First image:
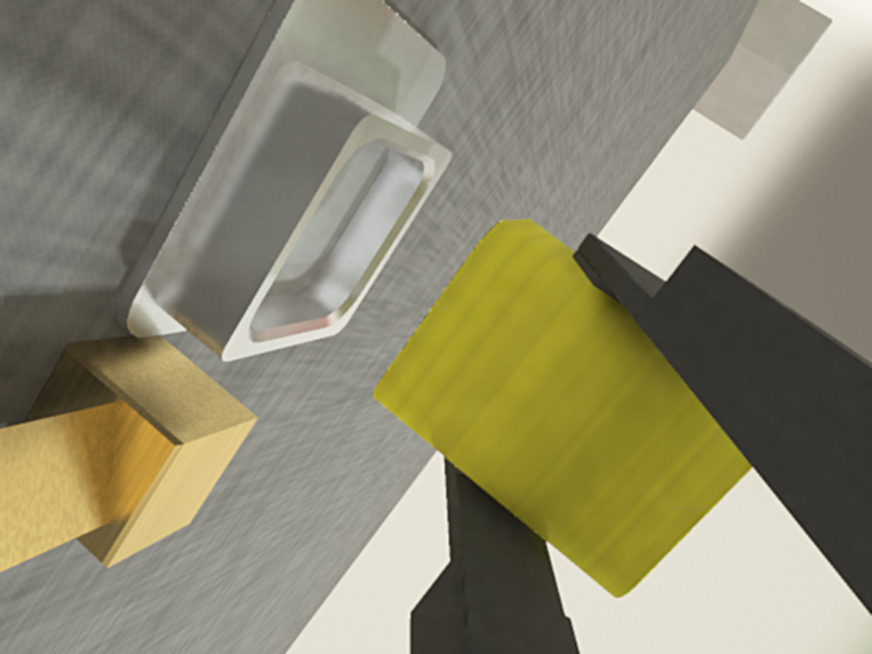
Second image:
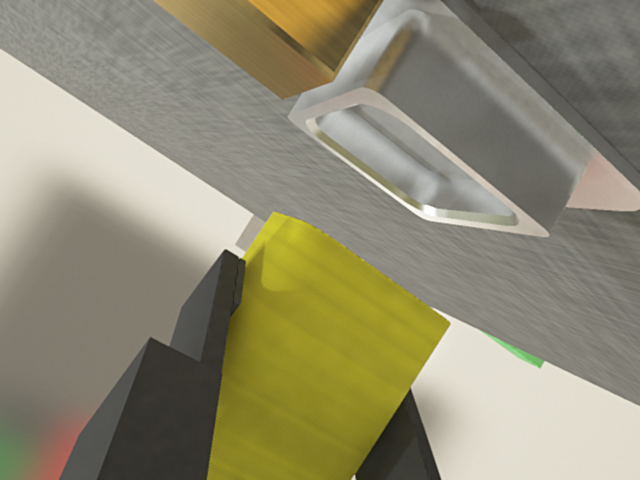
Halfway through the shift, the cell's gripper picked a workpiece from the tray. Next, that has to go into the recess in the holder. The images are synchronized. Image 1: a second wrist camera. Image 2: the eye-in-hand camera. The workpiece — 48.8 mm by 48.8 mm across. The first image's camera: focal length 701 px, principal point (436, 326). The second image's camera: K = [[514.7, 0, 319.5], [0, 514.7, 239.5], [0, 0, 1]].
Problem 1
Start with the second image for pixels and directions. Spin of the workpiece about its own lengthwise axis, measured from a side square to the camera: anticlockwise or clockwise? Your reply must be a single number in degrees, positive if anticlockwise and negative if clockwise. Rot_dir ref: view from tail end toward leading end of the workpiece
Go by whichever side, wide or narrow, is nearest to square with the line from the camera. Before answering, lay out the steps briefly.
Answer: Across its leading end, its midline runs from (286, 214) to (417, 306)
Square to the camera, that would run from (284, 216) to (428, 311)
So it's rolled about 23° clockwise
Final answer: -23
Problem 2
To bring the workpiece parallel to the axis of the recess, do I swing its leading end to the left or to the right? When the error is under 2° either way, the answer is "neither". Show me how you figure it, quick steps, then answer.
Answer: Leading end at (355, 263)
50 mm back along its center line: (256, 412)
If it were straight, that would be at (263, 418)
The difference has a component of 8.5 px to the left
At about 3.63 px/mm, that's 8.5 / 3.63 = 2.3 mm
Its tail end leans asin(2.3 / 50) = 3° that way, so its leading end points to the right
Final answer: left
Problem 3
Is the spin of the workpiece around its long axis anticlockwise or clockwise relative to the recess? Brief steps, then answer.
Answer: Across its leading end, its midline runs from (286, 214) to (417, 306)
Matched to the recess, that would run from (287, 215) to (415, 305)
So it's rolled about 2° anticlockwise
Final answer: anticlockwise
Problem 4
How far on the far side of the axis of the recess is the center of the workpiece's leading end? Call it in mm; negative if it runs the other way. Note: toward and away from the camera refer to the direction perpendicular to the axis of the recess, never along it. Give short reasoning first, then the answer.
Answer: The second image: leading end at (355, 263), recess at (403, 170)
The first image: leading end at (456, 302), recess at (350, 245)
Let g be the gap along the axis, d the offset away from the second image's camera, and s the offset to the right in the second image
s ≈ 1.7 mm
In the second image it looks 29.0 mm out along the axis: 0.96 g + 0.28 d = 29.0
In the first image it looks -4.4 mm across the axis (down is positive): -0.63 d - 0.77 s = -4.4
Solving: g = 28.8 mm, d = 4.9 mm
Final answer: 4.9
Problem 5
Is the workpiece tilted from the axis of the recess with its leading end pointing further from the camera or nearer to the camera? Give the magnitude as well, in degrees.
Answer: nearer, 1°
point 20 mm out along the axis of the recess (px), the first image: (414, 294)
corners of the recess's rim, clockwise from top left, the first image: (362, 140), (437, 168), (342, 319), (242, 340)
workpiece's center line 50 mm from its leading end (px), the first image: (627, 436)
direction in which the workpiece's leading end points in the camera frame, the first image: [-0.77, -0.62, 0.14]
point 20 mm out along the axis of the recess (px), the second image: (367, 231)
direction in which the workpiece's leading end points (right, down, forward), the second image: [0.56, -0.83, 0.06]
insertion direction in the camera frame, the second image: [0.52, -0.85, 0.09]
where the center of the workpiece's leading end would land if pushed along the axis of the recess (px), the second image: (406, 177)
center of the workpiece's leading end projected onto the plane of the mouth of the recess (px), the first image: (364, 233)
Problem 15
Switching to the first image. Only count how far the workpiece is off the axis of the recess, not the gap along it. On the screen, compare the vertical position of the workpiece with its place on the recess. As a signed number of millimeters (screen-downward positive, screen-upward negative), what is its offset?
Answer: -4.4 mm
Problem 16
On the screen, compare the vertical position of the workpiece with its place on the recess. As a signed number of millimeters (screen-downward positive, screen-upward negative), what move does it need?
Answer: +4.4 mm
